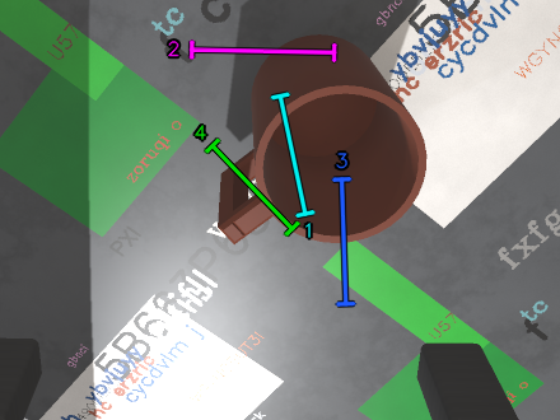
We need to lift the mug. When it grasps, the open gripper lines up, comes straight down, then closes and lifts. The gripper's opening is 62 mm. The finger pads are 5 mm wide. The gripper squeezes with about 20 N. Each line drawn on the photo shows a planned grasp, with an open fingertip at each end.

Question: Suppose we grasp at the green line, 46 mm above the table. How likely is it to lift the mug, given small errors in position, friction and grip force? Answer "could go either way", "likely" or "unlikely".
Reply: likely
